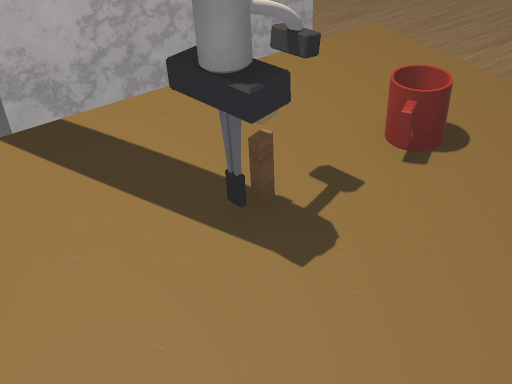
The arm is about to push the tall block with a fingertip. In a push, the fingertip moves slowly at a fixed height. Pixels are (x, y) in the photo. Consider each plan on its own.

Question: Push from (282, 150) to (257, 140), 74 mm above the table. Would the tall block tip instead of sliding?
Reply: Yes.

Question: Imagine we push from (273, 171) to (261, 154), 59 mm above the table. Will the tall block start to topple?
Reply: Yes.

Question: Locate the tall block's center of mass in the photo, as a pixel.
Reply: (262, 168)
